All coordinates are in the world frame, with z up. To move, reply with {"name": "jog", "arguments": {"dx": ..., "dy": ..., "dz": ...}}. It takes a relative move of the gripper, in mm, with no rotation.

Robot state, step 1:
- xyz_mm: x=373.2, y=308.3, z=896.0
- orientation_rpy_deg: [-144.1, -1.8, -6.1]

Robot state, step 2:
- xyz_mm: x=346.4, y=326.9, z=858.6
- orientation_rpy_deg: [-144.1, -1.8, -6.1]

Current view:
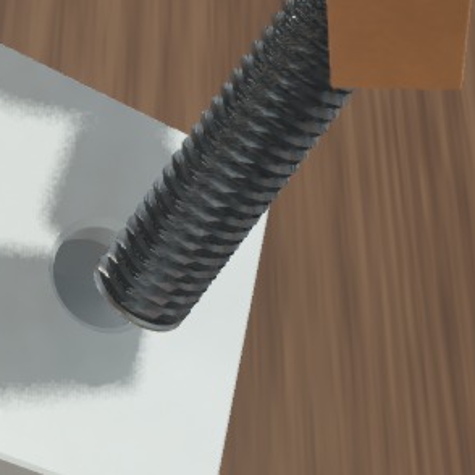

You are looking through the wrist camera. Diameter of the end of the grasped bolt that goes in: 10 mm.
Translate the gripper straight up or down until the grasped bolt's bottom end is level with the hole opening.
{"name": "jog", "arguments": {"dx": 0.0, "dy": 0.0, "dz": -8.5}}
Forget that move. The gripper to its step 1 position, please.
{"name": "jog", "arguments": {"dx": 26.8, "dy": -18.6, "dz": 37.4}}
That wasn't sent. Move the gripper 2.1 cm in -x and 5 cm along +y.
{"name": "jog", "arguments": {"dx": -21.0, "dy": 50.0, "dz": 0.0}}
